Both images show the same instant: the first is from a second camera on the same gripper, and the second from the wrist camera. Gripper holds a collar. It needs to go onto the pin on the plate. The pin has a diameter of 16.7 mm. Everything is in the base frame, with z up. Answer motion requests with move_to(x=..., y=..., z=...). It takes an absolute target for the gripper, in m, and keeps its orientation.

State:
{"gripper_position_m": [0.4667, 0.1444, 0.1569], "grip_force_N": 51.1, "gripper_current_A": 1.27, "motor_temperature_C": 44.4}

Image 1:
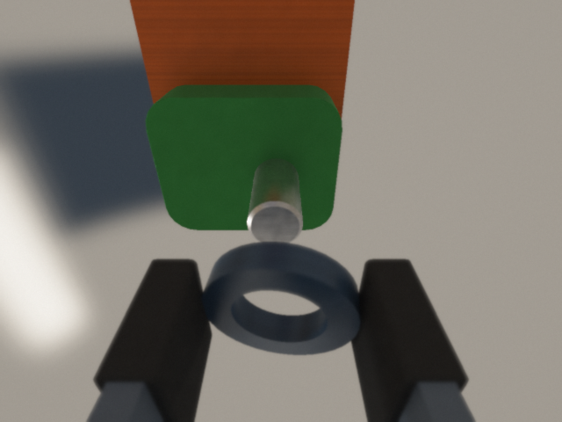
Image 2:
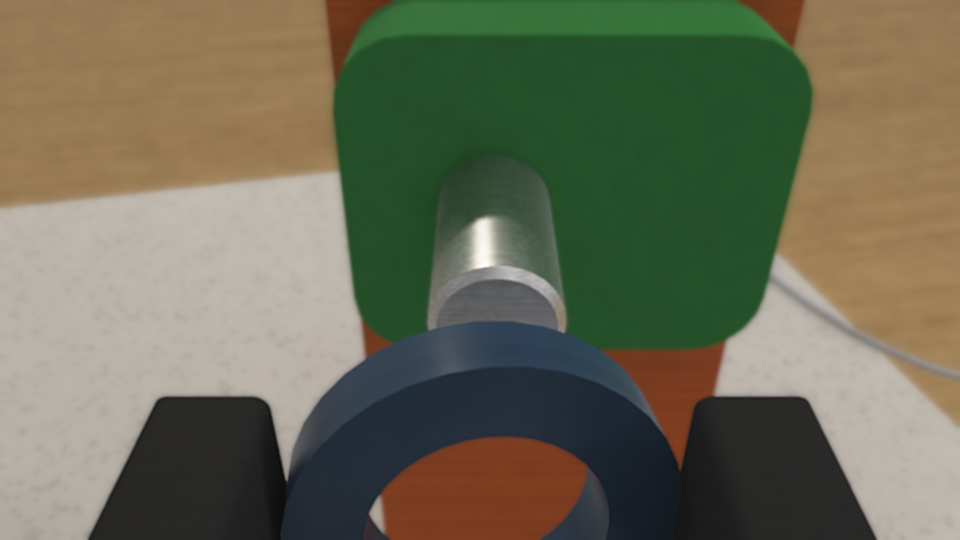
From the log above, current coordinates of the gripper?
[0.4667, 0.1444, 0.1569]
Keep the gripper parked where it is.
move_to(x=0.4667, y=0.1444, z=0.1569)
